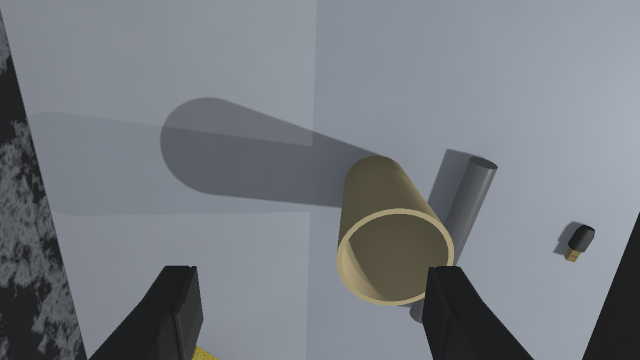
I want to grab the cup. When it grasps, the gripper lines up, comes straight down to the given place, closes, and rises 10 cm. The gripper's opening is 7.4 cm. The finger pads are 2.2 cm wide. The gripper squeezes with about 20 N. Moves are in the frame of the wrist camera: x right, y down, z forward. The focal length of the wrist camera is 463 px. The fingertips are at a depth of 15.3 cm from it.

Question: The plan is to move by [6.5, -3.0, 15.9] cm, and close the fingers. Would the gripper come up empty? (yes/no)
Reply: yes

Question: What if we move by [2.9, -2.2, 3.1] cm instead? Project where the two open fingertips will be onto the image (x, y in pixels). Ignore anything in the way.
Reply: [294, 219] and [480, 220]

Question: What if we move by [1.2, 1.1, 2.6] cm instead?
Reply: [248, 305] and [439, 305]
